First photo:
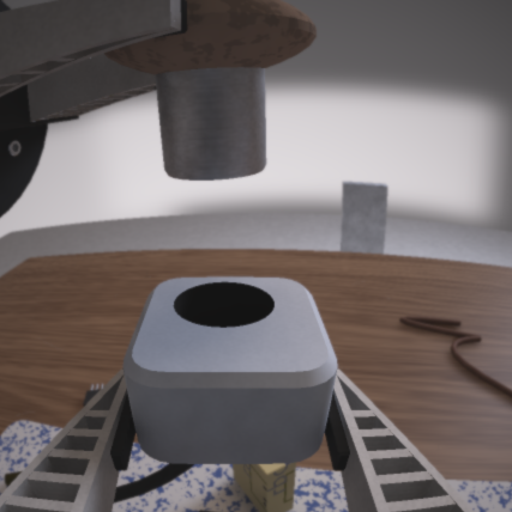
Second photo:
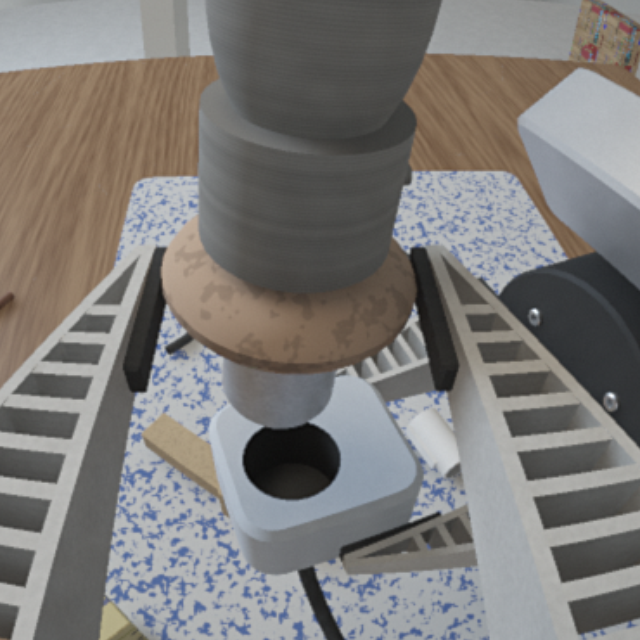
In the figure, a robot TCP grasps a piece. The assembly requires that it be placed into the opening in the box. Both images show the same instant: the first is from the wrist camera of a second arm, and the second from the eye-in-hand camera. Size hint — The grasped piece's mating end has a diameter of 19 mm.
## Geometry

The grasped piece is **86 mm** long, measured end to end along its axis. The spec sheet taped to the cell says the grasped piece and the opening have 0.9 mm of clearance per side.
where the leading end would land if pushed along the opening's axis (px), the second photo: (280, 467)
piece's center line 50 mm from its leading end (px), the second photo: (307, 116)
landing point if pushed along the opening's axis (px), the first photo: (217, 296)
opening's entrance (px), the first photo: (224, 302)
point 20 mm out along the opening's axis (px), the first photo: (223, 206)
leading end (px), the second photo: (277, 385)
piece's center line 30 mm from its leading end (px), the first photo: (206, 12)
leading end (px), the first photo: (215, 169)
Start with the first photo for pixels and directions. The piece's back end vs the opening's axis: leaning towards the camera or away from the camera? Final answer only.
towards
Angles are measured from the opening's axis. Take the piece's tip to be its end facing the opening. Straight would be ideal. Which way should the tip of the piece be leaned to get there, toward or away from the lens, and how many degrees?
Toward the lens, 5°
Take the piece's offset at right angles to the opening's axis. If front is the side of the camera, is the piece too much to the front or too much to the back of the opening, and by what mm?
Too much to the back, 3.0 mm.
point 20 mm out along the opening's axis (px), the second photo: (290, 399)
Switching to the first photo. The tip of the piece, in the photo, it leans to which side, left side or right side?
right
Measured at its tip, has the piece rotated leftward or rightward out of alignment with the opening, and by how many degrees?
Rightward, 2°
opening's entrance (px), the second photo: (291, 458)
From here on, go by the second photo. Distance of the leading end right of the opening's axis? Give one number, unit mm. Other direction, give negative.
-2.3
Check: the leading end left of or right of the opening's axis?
left
